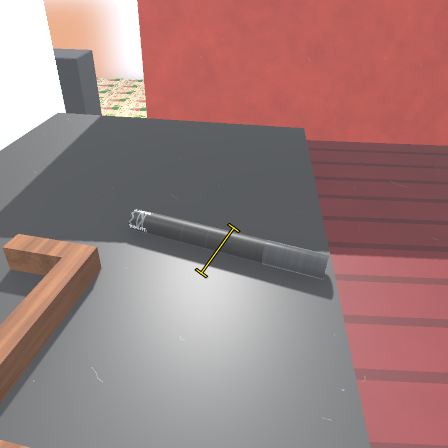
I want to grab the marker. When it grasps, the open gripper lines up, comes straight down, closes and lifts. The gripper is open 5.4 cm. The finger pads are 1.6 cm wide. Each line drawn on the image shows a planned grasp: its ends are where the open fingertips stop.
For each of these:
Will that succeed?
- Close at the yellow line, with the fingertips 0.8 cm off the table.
Yes
